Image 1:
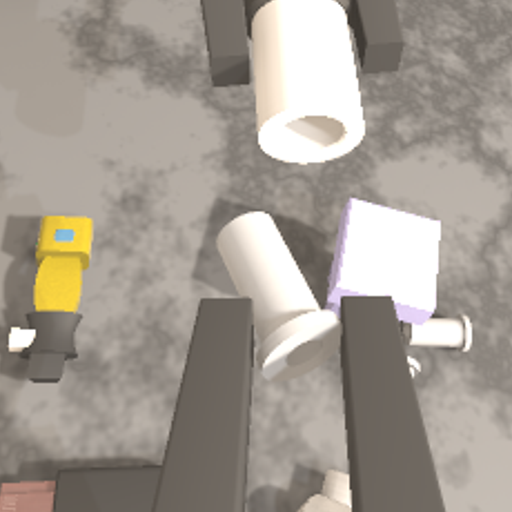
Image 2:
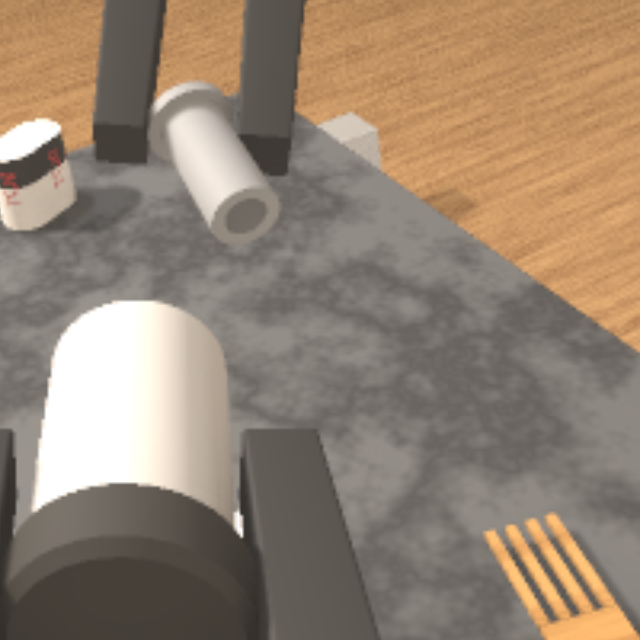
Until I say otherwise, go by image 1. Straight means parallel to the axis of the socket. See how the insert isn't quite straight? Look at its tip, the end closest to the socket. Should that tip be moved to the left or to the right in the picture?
Right

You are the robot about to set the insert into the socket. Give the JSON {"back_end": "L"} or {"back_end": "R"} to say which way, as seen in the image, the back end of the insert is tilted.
{"back_end": "R"}

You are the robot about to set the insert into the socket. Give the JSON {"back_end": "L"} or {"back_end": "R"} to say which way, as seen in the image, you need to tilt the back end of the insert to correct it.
{"back_end": "L"}

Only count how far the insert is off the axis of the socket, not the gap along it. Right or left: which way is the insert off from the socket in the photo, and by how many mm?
Left, 12.6 mm

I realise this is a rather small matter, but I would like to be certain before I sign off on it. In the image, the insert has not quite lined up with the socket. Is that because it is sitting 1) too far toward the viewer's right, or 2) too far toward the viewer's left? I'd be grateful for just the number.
2

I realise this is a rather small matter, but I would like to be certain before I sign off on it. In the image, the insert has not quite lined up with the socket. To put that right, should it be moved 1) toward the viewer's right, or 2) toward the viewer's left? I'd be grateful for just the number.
1

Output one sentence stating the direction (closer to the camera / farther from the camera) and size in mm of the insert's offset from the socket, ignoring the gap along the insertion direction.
The insert is 7.7 mm closer to the camera.

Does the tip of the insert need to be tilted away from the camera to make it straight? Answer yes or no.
no

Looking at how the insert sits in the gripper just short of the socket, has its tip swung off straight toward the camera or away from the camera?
Its tip has swung 8.7° away from the camera.

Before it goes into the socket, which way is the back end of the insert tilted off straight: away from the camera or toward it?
The back end is tilted 8.7° toward the camera.
